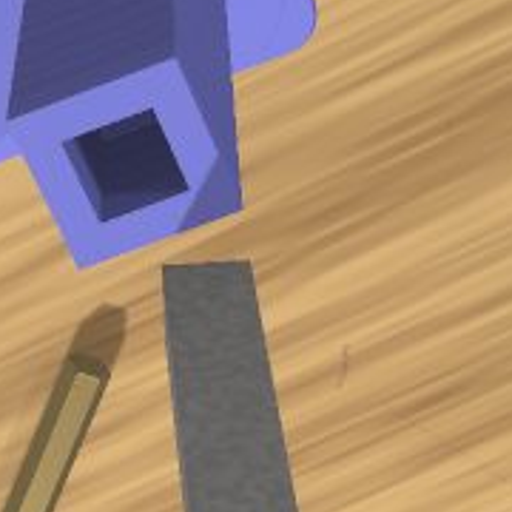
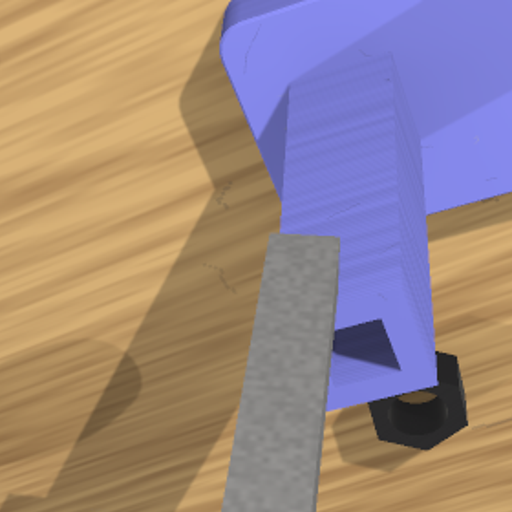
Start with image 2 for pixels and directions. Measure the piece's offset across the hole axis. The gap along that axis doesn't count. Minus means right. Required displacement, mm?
-6.1 mm
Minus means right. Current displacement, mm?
6.1 mm
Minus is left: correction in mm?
6.1 mm
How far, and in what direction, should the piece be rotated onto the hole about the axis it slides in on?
20 degrees counterclockwise
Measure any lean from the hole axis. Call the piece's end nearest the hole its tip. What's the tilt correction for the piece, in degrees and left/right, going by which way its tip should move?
3° left
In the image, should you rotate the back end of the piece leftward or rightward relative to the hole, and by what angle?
Rightward, 3°
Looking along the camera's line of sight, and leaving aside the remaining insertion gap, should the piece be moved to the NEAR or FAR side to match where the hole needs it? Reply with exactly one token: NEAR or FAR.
FAR
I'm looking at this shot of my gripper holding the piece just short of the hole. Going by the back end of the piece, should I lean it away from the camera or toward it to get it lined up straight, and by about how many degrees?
Away from the camera, 2°
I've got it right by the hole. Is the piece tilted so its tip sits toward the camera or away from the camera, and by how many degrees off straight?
Tip away from the camera, 2°
